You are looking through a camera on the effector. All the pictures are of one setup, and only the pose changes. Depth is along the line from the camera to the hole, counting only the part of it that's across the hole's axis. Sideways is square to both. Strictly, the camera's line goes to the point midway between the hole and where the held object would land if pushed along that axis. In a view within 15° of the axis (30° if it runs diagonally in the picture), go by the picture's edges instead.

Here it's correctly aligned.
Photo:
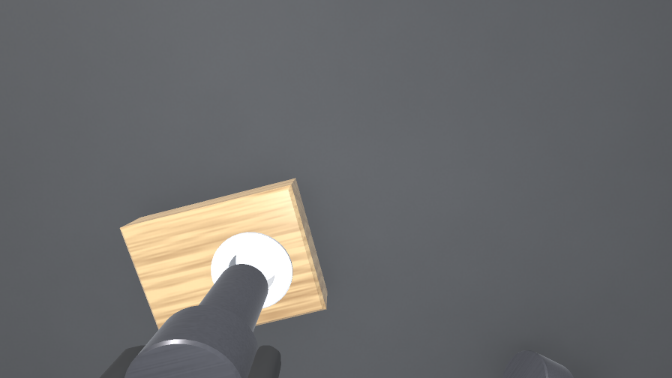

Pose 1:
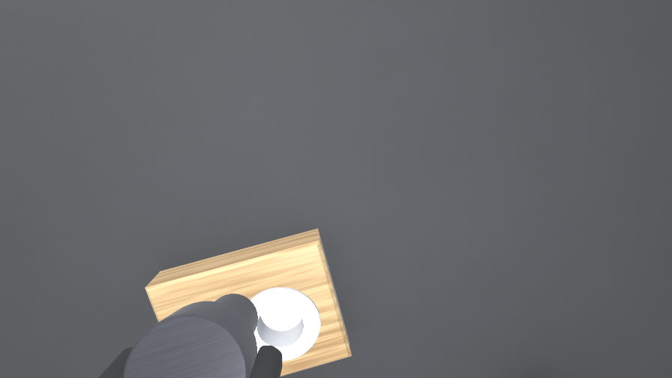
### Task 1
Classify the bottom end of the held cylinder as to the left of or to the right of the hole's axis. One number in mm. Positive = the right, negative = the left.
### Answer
-14
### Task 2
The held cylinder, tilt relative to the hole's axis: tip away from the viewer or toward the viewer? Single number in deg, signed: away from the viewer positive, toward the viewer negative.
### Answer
17.0

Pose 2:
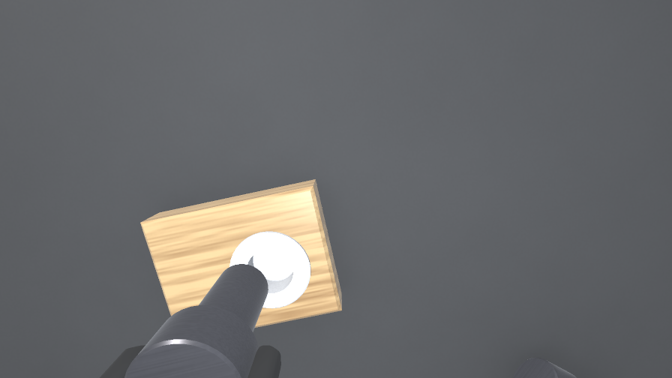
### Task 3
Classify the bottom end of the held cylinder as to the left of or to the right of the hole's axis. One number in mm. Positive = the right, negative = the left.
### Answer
-5
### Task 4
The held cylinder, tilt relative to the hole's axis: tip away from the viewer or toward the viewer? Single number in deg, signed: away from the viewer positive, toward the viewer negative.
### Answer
0.0

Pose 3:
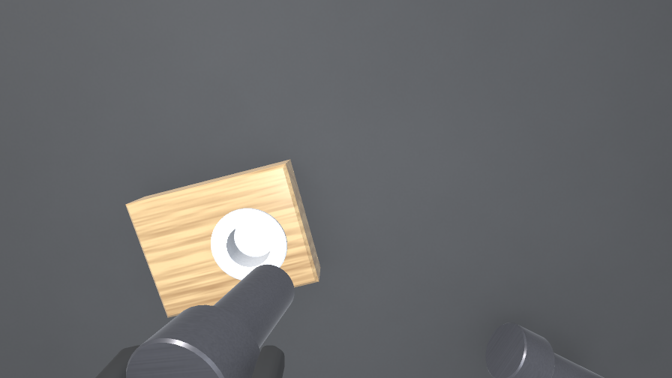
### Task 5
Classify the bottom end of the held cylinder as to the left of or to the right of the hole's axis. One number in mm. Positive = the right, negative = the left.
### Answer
12
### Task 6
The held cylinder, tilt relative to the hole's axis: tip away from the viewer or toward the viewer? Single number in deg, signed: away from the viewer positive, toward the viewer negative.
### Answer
-6.6

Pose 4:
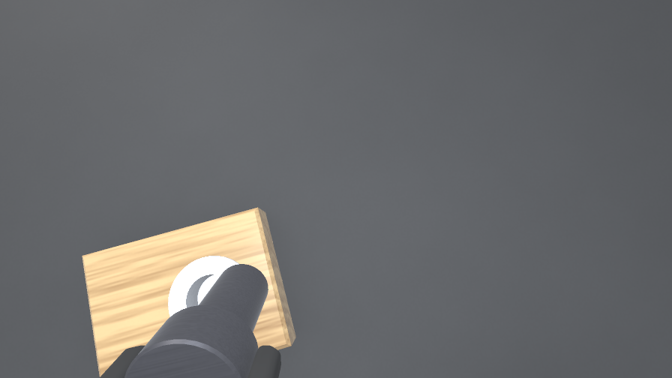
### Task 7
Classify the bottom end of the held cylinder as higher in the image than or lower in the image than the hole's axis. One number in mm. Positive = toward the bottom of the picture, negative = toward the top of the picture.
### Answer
-1

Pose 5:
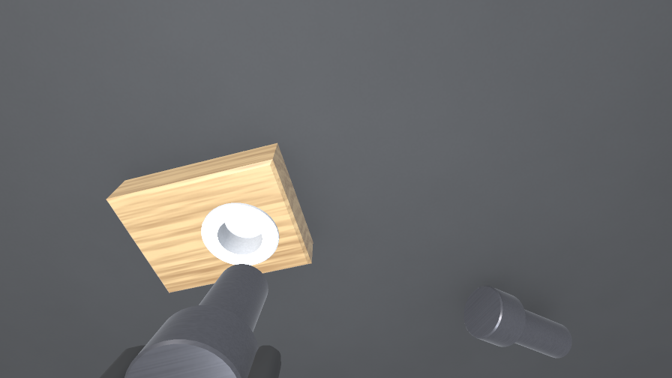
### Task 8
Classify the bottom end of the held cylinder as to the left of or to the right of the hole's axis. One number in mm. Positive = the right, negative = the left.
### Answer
5
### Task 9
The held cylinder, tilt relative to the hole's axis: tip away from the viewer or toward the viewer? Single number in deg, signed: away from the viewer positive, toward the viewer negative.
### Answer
17.8

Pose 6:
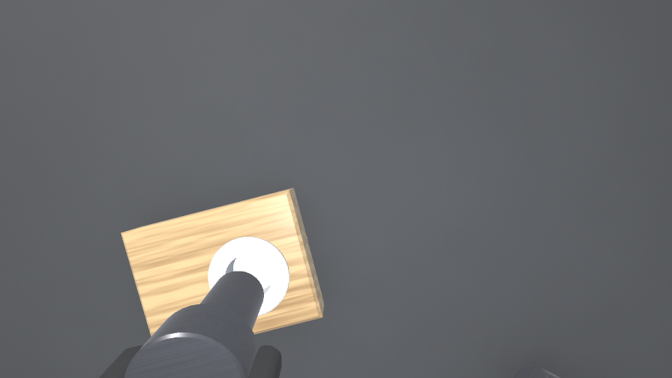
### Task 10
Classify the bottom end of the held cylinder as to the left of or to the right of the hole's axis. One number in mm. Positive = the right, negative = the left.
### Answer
0
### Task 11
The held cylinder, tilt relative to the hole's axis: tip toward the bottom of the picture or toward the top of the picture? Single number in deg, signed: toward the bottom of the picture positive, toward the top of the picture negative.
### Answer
-3.3

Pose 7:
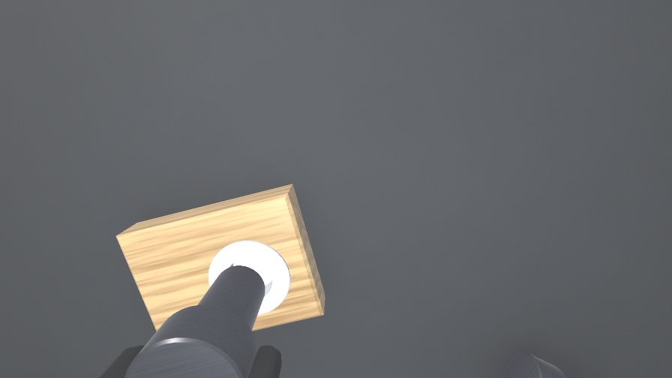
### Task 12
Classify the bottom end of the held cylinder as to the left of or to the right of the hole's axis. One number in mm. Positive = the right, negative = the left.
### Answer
-1
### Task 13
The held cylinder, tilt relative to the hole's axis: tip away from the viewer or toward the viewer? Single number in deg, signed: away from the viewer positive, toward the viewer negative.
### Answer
4.3
